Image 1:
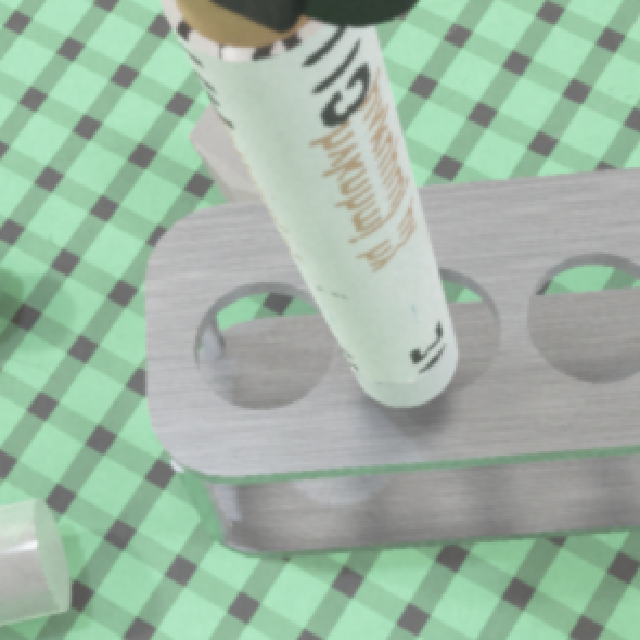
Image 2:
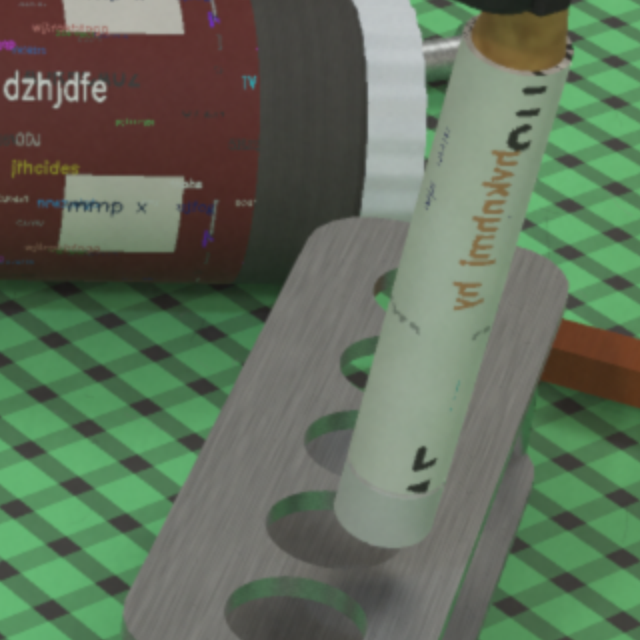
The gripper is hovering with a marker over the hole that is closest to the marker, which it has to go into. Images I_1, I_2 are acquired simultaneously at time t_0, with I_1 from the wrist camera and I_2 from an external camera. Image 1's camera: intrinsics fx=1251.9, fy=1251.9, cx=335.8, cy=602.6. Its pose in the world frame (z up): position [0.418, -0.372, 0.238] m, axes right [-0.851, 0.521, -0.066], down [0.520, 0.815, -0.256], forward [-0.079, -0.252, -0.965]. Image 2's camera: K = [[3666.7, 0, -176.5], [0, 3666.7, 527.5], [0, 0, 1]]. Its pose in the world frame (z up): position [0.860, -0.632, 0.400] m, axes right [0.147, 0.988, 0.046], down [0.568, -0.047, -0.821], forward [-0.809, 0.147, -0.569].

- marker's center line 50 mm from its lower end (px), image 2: [447, 290]
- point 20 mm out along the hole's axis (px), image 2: [349, 431]
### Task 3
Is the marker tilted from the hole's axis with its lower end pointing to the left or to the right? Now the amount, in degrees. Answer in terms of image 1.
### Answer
right, 7°
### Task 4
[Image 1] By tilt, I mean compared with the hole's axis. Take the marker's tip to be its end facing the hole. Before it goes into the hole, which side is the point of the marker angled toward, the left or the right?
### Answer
It's angled toward the right.
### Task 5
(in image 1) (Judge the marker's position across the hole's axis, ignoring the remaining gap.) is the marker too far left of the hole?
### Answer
yes
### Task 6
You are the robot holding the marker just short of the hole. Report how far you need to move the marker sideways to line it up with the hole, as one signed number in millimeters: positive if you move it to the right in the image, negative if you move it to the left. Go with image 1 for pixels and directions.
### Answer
+4.0 mm
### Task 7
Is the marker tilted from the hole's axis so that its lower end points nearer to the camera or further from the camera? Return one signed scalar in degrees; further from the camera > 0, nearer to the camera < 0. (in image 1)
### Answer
+7
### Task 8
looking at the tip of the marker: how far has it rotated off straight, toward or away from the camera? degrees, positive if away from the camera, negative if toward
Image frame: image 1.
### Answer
+7°
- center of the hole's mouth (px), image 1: [430, 331]
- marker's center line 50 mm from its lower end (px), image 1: [352, 221]
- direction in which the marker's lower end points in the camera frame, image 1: [0.18, 0.14, 0.97]
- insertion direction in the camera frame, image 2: [-0.05, 0.82, 0.57]
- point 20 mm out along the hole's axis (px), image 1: [430, 269]
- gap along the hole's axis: 7.7 mm
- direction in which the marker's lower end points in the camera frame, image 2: [-0.10, 0.72, 0.68]
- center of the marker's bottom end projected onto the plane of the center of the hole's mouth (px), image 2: [376, 554]
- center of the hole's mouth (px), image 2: [334, 529]
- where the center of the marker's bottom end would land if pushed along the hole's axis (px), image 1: [406, 378]
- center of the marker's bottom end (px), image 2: [382, 517]
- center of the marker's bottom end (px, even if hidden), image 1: [405, 358]
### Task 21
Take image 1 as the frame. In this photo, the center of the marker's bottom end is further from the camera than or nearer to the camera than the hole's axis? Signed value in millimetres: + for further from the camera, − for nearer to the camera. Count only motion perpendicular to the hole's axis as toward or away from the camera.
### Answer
-8.6
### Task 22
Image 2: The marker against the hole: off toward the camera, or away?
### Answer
toward the camera
